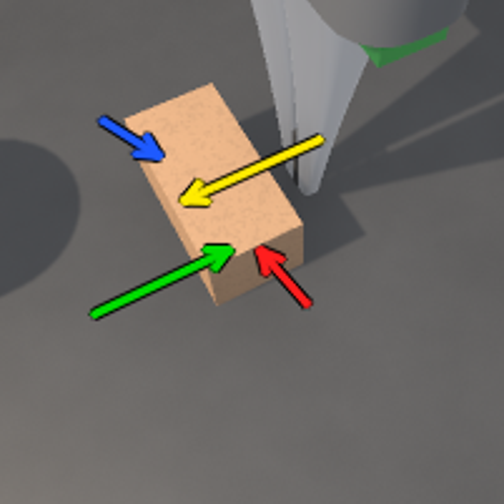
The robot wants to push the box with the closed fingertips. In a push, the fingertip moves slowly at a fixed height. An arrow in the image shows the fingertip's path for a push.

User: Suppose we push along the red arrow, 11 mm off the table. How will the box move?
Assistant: It slides along with almost no turn.
